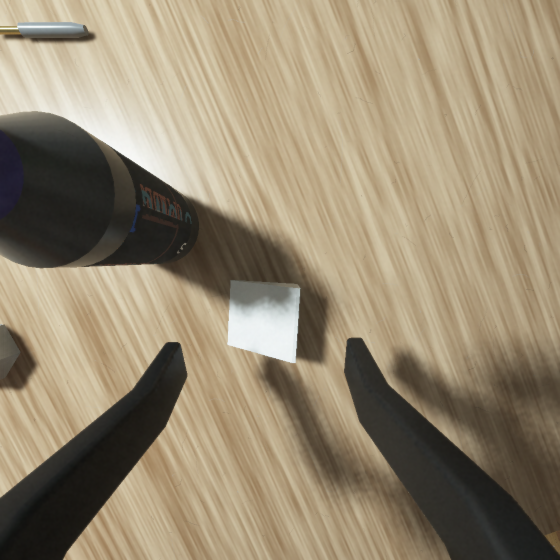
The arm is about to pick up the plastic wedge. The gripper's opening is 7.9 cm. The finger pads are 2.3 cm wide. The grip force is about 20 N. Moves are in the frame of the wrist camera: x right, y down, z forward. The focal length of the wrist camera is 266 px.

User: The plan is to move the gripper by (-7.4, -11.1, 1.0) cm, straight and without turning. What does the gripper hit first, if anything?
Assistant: The bottle

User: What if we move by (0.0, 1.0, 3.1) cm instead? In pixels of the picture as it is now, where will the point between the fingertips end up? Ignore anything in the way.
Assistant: (267, 359)

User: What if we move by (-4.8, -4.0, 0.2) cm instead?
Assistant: (168, 276)

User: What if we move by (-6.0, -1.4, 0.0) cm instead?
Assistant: (143, 329)

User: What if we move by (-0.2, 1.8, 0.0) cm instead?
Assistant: (261, 396)

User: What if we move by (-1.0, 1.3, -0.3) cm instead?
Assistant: (243, 387)

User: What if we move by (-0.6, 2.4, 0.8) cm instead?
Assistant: (254, 399)

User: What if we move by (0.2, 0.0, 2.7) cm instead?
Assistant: (270, 345)
